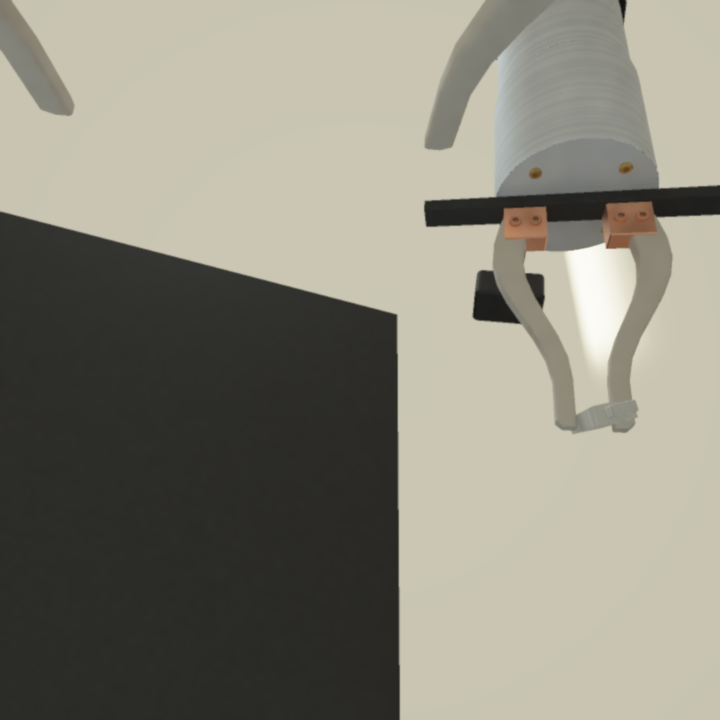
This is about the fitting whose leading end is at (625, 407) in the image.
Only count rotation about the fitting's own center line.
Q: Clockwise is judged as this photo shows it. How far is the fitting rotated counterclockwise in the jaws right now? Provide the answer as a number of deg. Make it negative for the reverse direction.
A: +15
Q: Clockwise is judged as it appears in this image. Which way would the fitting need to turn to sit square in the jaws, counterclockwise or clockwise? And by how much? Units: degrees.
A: 15 degrees clockwise
